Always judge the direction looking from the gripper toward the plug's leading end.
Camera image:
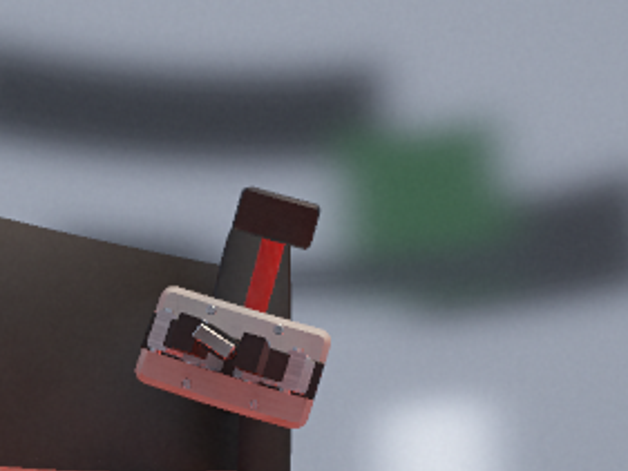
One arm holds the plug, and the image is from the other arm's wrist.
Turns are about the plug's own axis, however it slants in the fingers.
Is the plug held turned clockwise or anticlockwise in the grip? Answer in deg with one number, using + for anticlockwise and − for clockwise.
17.3

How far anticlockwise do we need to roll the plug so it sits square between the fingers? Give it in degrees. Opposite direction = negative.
-17.3
